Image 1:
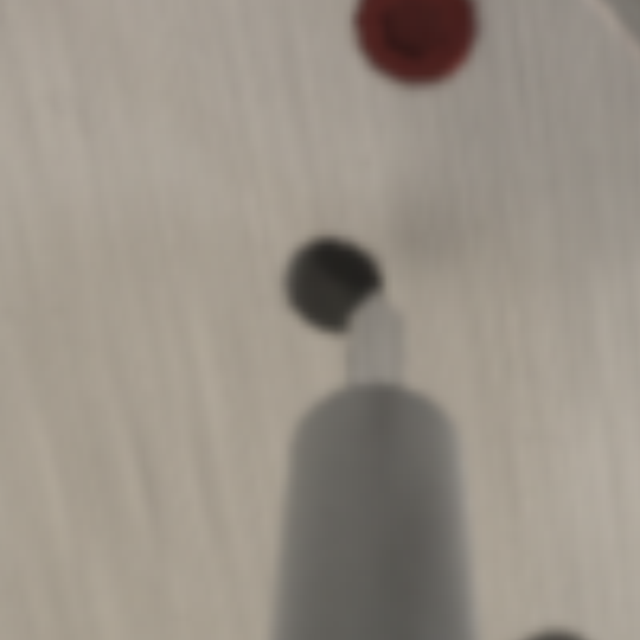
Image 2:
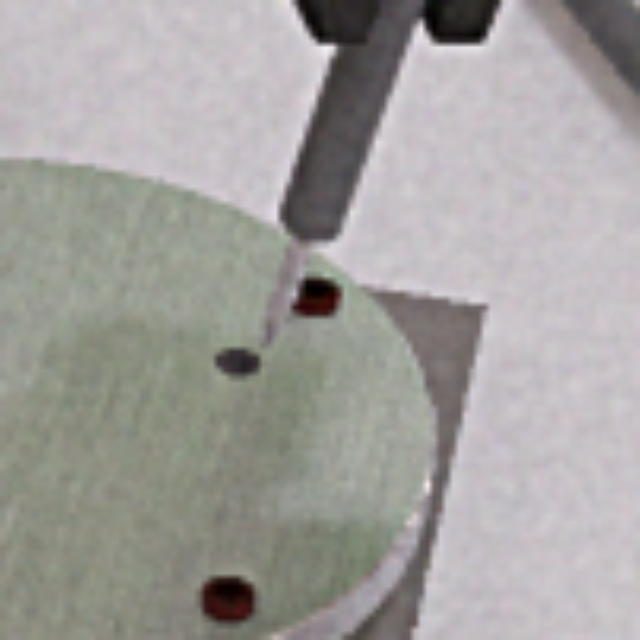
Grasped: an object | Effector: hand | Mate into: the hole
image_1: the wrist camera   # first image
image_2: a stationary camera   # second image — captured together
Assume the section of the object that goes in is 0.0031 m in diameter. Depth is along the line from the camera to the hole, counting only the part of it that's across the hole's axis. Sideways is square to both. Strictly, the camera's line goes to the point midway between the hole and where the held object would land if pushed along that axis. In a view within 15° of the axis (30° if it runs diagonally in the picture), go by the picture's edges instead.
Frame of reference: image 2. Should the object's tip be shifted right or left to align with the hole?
left
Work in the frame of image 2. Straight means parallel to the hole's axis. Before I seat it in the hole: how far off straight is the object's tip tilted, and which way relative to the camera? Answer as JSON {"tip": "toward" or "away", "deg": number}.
{"tip": "away", "deg": 3}
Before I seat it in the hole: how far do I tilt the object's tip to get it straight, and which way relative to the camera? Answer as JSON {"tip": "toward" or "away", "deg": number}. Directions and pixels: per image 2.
{"tip": "toward", "deg": 3}
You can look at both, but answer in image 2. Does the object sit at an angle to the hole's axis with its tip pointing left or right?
left
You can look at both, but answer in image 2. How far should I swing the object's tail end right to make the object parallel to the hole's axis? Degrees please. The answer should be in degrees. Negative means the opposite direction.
-11
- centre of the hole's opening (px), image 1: (333, 286)
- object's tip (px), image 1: (377, 296)
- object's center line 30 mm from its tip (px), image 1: (374, 569)
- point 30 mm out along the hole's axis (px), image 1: (178, 543)
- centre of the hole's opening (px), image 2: (238, 362)
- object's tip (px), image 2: (264, 349)
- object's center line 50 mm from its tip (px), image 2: (381, 18)
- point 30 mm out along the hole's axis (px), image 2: (256, 157)
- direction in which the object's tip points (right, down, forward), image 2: [-0.25, 0.61, 0.75]
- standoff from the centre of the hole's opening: 2.5 mm
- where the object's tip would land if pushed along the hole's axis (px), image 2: (262, 365)
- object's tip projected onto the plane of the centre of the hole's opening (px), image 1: (386, 279)
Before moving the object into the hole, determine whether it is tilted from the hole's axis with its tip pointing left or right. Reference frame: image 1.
left
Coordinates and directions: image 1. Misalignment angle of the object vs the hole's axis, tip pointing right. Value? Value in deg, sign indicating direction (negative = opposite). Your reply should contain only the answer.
-10
